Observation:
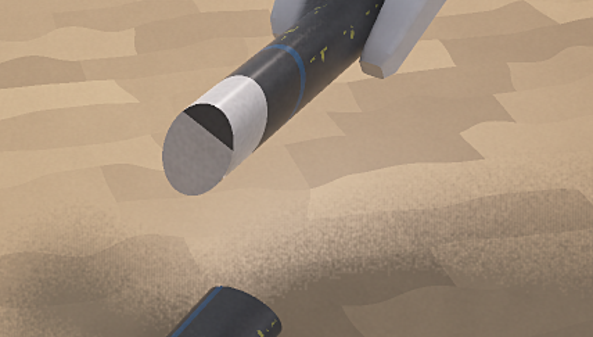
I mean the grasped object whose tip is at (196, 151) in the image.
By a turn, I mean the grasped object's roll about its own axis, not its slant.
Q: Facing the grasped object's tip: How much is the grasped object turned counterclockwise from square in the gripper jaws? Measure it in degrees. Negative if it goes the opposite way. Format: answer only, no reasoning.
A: -18
